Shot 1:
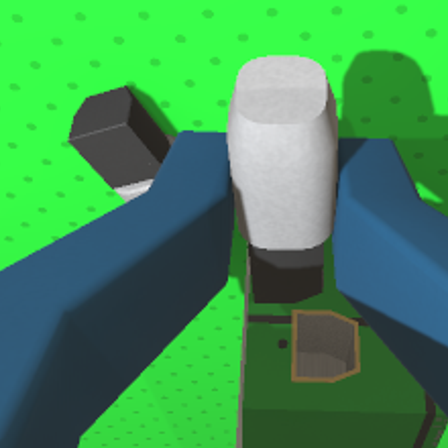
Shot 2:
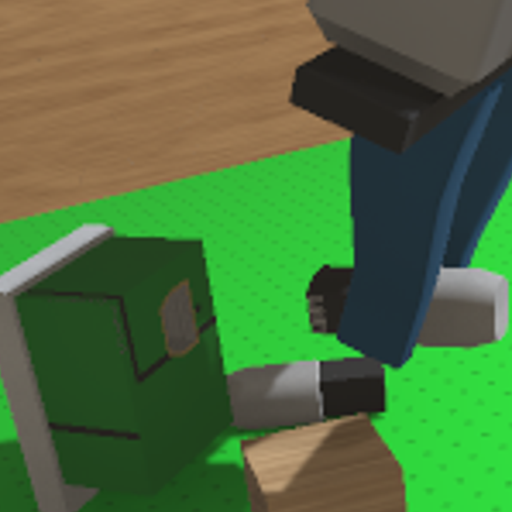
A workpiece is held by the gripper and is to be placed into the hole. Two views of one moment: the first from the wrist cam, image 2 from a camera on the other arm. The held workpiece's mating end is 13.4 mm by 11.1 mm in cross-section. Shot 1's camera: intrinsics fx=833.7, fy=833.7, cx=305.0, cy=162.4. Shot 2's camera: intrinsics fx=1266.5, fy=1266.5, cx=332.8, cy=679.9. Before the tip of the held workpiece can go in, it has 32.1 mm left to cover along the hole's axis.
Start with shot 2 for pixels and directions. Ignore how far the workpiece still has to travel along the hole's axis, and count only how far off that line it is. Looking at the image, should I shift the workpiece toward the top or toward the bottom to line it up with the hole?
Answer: Shift it toward the bottom of the image.

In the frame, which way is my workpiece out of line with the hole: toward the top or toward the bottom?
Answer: top

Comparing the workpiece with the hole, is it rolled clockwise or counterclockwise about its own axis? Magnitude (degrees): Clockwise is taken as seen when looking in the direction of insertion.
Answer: 0°

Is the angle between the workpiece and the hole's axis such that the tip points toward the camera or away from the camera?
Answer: Toward

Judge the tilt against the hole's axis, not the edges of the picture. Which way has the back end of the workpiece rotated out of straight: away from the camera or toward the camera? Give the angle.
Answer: Away from the camera, 3°

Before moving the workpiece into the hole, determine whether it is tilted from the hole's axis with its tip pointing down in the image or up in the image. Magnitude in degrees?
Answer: Down, 2°

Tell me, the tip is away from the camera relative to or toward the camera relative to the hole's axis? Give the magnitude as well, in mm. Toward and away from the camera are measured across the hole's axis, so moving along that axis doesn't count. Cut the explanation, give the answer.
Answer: Away, 6.6 mm

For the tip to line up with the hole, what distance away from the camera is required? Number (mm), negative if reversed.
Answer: -6.6

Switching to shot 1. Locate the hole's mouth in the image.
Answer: (325, 345)

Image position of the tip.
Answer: (289, 268)

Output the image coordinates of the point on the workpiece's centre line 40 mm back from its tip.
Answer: (281, 103)

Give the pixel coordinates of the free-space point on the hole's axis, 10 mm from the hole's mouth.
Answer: (329, 320)

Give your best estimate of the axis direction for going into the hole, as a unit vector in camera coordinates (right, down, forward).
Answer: [-0.05, 0.64, 0.77]

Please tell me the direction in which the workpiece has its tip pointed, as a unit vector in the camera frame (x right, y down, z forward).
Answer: [0.01, 0.64, 0.77]

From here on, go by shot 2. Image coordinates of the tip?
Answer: (317, 303)

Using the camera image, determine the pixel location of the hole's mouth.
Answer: (178, 321)

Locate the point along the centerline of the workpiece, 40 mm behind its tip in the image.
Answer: (489, 308)

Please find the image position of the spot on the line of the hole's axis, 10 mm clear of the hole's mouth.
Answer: (216, 324)

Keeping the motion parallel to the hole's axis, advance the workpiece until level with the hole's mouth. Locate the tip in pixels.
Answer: (194, 295)

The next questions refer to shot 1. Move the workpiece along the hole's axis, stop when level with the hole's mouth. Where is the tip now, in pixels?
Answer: (282, 357)
